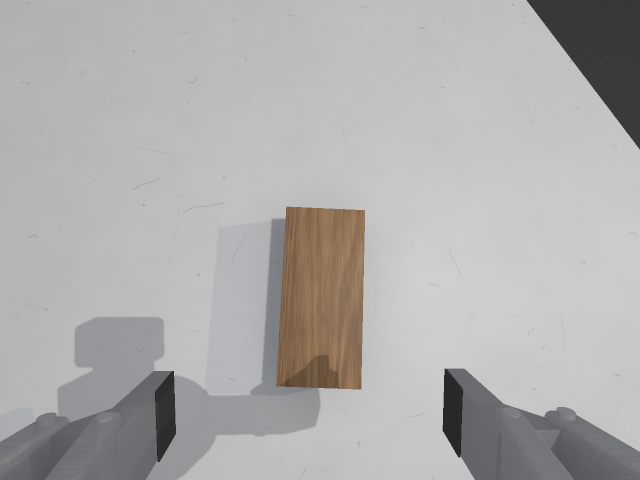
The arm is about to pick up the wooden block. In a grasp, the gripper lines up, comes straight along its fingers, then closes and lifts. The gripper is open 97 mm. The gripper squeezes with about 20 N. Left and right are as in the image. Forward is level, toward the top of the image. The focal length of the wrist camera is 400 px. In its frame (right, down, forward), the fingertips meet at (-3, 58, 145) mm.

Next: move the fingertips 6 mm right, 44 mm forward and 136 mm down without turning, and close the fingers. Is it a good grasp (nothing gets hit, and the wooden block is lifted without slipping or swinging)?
Yes.

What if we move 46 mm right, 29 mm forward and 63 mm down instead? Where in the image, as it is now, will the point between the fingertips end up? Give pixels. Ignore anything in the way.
(397, 315)

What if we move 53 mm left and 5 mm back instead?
(161, 415)
